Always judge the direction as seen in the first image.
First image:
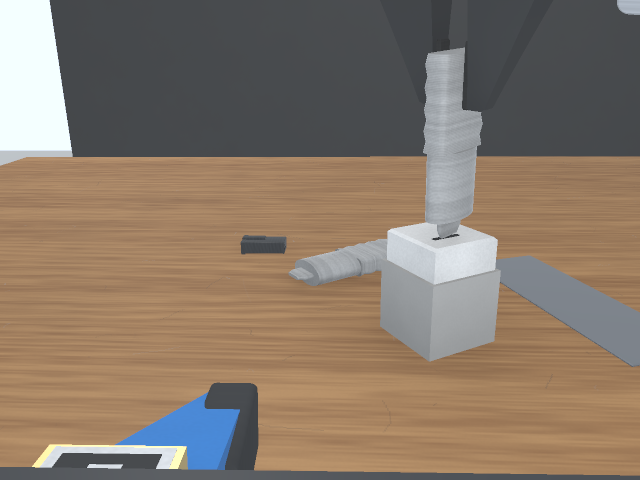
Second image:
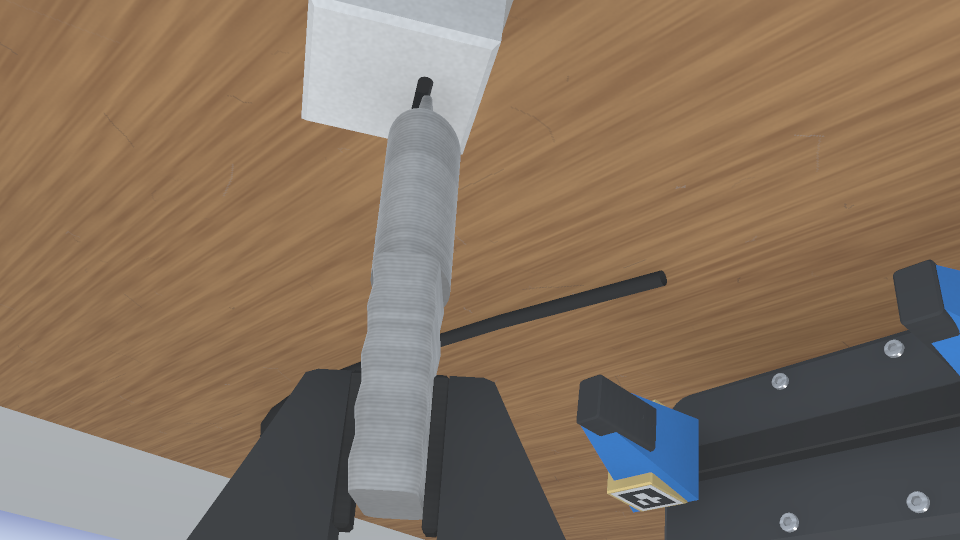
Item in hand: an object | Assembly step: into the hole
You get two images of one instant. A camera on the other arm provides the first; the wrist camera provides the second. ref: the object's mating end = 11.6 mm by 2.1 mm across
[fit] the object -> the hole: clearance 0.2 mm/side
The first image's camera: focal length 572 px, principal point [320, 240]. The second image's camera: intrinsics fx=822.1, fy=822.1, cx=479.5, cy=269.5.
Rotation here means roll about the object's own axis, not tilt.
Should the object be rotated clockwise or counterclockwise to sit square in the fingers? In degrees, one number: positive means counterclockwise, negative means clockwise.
0.0
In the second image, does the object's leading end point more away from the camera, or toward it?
Away
